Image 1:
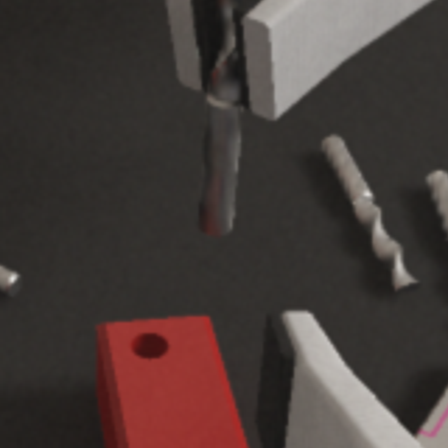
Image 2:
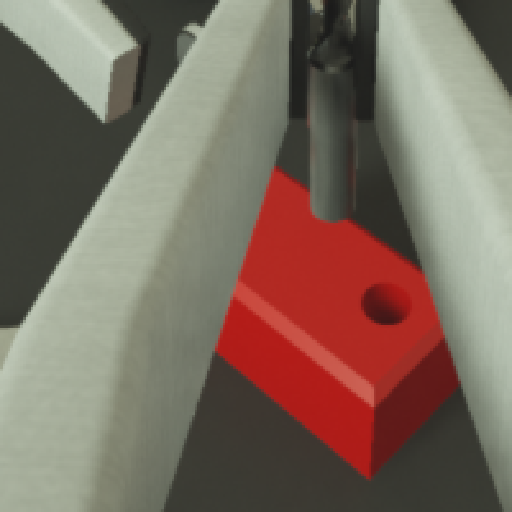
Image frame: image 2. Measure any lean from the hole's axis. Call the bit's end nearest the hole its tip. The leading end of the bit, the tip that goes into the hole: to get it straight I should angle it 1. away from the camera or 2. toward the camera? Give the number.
1

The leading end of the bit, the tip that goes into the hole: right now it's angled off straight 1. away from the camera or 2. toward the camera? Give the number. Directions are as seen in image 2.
2

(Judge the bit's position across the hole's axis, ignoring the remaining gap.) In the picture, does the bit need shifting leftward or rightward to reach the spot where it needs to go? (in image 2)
It needs shifting rightward.

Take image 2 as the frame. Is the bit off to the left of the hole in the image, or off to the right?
It's off to the left.

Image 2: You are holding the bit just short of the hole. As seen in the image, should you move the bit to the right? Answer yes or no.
Yes

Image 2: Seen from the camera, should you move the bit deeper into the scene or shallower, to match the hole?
Deeper
